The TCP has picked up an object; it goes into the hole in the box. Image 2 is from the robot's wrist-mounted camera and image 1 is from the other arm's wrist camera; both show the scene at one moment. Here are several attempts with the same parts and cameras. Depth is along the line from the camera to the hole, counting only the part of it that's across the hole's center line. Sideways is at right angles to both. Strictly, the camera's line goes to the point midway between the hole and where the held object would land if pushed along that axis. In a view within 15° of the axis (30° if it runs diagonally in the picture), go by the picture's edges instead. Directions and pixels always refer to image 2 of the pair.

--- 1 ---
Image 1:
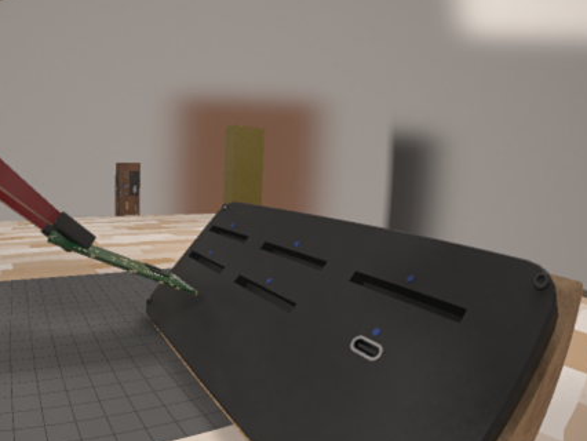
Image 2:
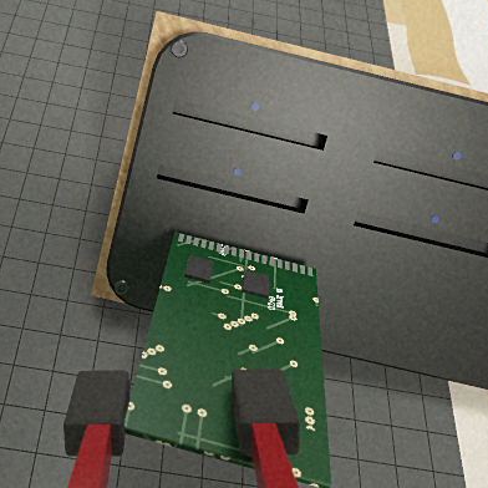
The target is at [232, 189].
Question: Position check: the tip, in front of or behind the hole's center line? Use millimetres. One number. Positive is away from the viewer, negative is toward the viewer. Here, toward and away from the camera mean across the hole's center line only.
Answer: 15.9

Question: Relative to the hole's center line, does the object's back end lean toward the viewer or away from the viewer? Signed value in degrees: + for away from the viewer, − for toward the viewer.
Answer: 13

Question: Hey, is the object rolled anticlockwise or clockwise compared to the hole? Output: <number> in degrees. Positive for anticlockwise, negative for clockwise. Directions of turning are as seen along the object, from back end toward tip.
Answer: 1

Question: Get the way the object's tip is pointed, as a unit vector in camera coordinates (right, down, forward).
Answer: [0.17, -0.49, 0.86]

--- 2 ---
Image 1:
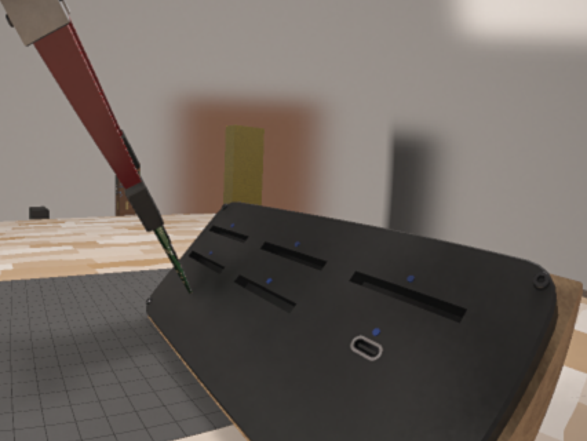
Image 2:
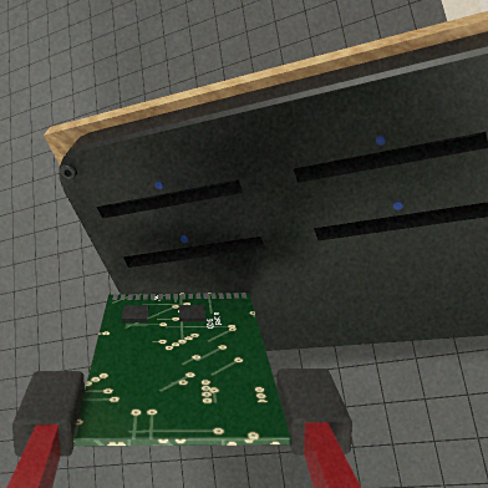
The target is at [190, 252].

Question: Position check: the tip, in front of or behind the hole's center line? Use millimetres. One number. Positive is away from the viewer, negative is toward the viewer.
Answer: 11.4

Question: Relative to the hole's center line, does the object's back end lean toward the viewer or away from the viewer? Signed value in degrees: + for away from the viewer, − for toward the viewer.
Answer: -25

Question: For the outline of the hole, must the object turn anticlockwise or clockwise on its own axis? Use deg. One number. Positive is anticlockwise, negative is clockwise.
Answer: 18

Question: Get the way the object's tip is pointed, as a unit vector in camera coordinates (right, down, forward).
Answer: [0.02, -0.24, 0.97]

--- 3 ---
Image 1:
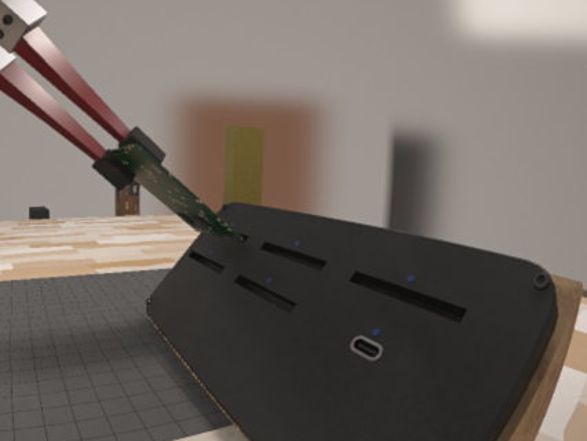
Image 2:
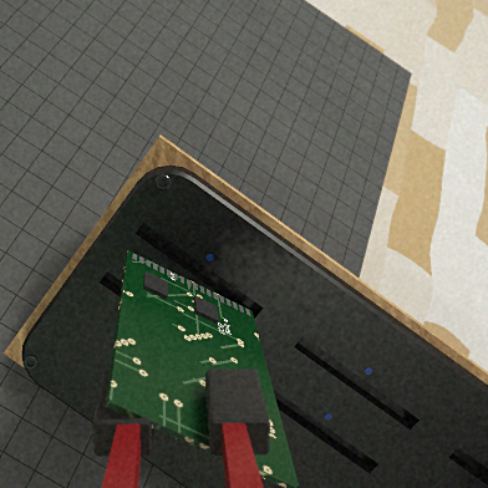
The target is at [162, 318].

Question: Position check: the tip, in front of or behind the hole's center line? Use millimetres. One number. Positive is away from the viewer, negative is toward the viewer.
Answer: -12.6

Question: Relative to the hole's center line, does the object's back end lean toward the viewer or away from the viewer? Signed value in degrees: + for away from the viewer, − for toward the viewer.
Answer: 6

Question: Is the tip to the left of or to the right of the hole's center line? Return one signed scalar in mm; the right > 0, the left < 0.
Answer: 5.7

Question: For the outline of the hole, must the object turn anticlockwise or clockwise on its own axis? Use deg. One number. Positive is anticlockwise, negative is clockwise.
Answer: -7

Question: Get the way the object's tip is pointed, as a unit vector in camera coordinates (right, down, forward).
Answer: [0.01, -0.31, 0.95]

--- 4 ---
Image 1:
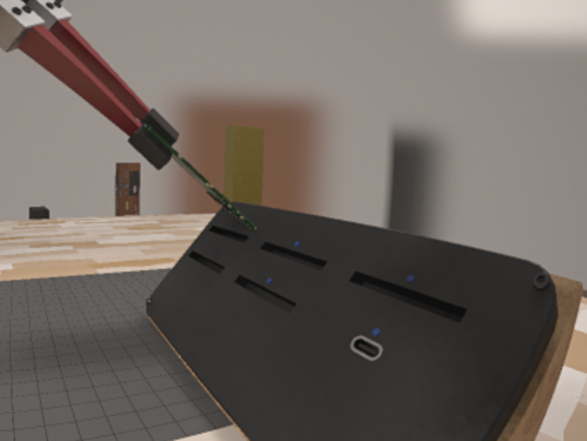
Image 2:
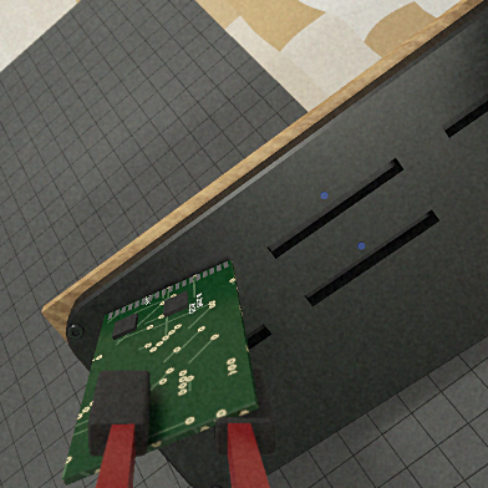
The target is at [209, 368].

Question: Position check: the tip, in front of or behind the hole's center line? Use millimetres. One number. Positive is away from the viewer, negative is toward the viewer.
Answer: -24.8

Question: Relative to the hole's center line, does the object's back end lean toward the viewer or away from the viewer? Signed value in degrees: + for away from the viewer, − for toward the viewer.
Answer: 1

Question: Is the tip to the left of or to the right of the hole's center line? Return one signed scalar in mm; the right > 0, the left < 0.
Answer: -9.6

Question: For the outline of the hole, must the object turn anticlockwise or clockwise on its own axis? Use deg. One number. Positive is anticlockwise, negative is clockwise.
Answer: 11

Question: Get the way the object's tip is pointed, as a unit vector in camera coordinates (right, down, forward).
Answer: [0.04, -0.27, 0.96]

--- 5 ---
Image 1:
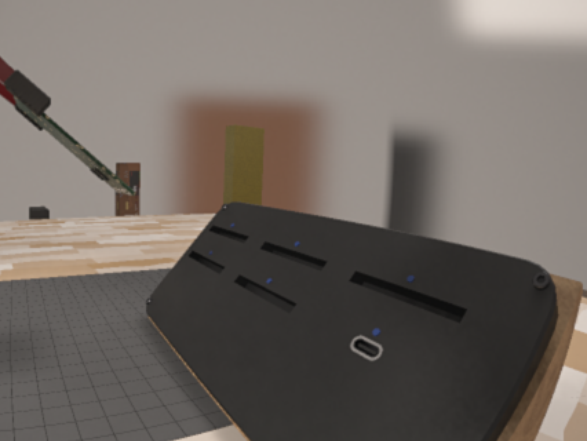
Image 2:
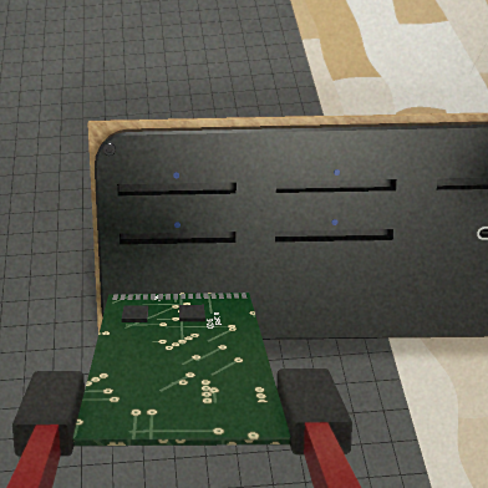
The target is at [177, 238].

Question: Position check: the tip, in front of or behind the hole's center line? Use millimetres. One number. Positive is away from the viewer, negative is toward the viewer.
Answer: 0.0

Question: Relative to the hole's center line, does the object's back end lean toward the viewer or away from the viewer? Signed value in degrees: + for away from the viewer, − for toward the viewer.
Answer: 0

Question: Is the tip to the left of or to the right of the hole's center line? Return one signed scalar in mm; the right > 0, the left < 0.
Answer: 0.0

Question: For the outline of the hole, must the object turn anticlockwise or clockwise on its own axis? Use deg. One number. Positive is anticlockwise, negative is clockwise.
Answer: 0

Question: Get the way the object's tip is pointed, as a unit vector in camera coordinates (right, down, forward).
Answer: [0.02, -0.24, 0.97]
